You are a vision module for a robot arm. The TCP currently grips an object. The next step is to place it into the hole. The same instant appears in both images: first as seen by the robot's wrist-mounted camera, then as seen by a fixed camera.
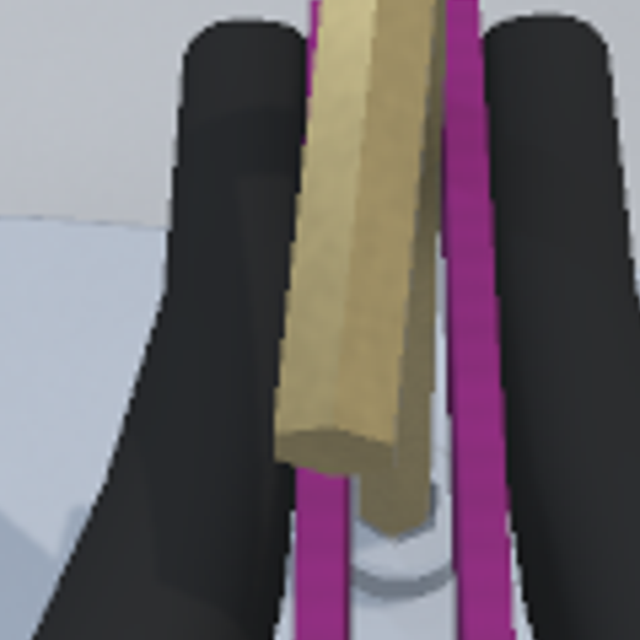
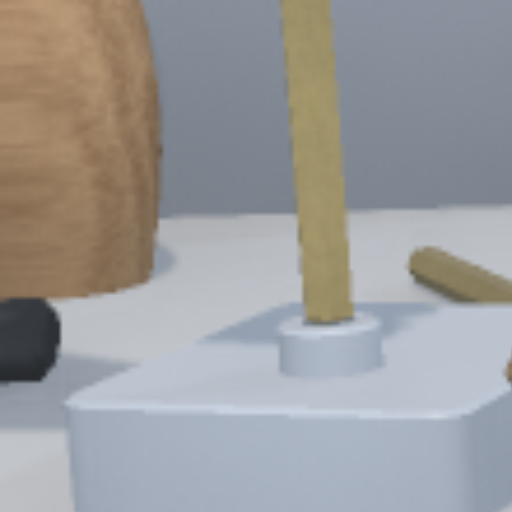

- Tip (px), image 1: [394, 501]
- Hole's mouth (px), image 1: [397, 502]
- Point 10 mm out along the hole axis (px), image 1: [398, 431]
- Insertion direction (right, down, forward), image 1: [0.08, 0.47, 0.88]
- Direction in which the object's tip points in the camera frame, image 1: [0.08, 0.47, 0.88]
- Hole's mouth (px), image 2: [328, 320]
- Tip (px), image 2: [329, 318]
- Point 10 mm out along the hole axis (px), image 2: [318, 190]
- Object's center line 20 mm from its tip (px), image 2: [309, 55]
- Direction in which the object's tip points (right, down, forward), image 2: [0.06, 0.96, 0.27]
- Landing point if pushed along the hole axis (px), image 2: [329, 320]
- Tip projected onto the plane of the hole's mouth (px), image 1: [394, 502]
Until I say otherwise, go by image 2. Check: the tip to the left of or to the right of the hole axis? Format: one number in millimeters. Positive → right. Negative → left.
0
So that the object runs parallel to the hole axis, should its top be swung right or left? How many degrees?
0.0 degrees
